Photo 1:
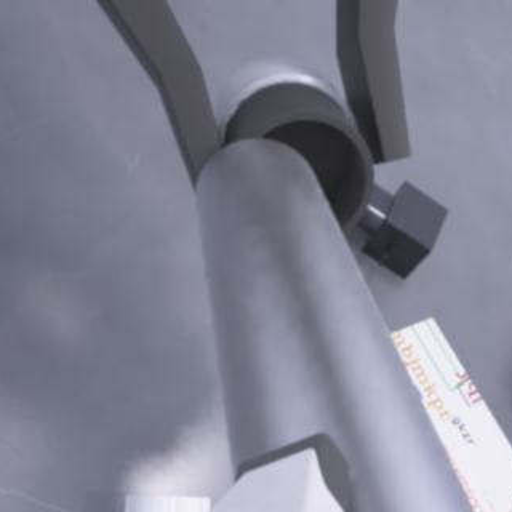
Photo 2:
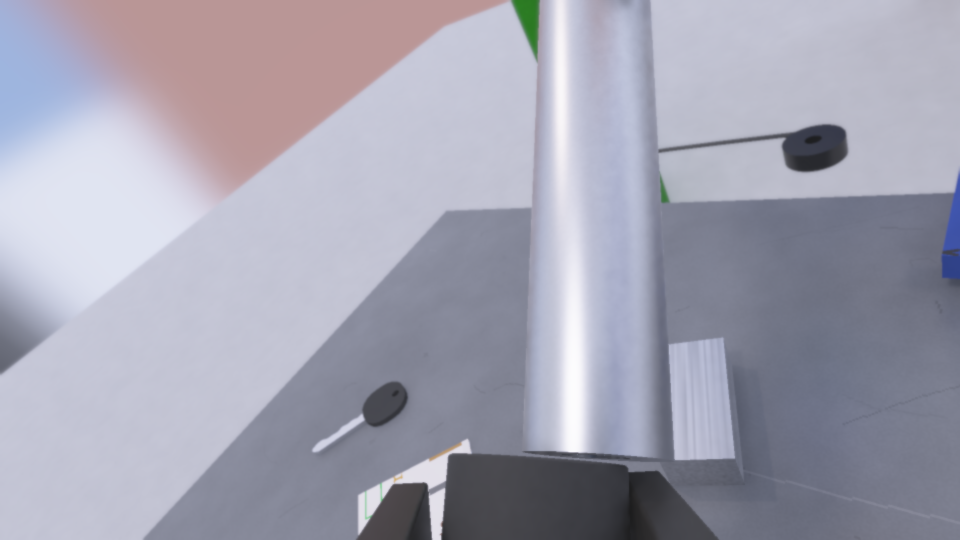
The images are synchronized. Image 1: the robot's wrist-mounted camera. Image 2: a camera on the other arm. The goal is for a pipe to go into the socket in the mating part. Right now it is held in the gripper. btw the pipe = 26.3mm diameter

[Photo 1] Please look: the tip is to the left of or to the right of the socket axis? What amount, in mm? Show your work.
Tip at [257, 199], socket at [304, 184]
Gap along the axis ≈ 1.3 mm
Pushed straight in, it lands at [257, 197]
Its miss has a component of 48.8 px to the left
Scale that way ≈ 4.64 px/mm
Offset = 48.8 / 4.64 = 10.5 mm
So: Left, 10.5 mm
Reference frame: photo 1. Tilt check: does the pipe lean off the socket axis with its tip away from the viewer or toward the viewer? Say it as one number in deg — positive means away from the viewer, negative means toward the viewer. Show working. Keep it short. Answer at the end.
If it were straight, the pipe would be seen about 24° from end-on
It's seen about 24° from end-on
Its tail end leans 24 - 24 = 0°
So: 0
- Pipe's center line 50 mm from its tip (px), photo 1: [294, 322]
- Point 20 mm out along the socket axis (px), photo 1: [321, 223]
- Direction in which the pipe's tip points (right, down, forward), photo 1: [-0.23, -0.59, 0.78]
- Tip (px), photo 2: [596, 456]
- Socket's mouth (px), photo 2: [536, 459]
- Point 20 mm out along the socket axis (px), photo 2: [540, 348]
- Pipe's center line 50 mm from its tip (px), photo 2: [594, 204]
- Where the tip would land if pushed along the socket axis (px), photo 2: [596, 464]
